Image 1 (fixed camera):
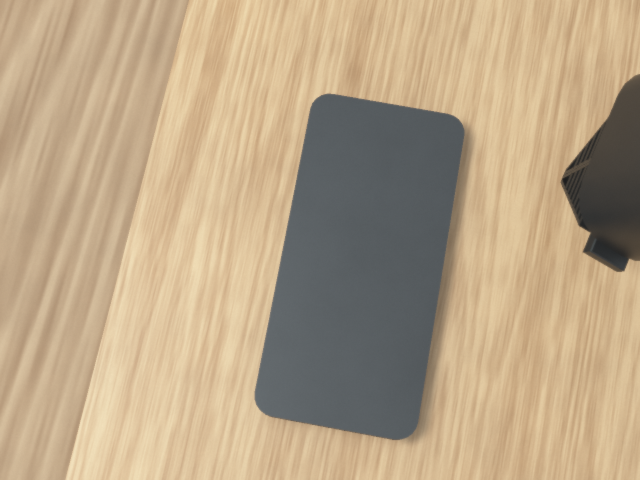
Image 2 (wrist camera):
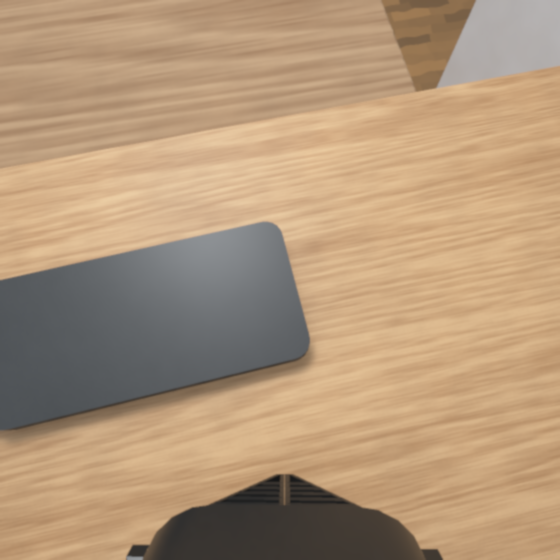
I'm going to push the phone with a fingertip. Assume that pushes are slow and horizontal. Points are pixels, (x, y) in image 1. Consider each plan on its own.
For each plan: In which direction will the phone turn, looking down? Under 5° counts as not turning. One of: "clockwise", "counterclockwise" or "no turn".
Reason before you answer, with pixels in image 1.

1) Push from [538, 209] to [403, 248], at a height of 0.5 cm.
Center of mass: [361, 262]
Looking along the push, its line passes 0.1 cm right of the center of mass.
That leaves almost no lever to turn it.
Answer: no turn

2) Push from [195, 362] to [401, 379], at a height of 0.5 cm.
Center of mass: [361, 262]
Looking along the push, its line passes 5.3 cm right of the center of mass.
Pushing on the right turns it counterclockwise.
Answer: counterclockwise
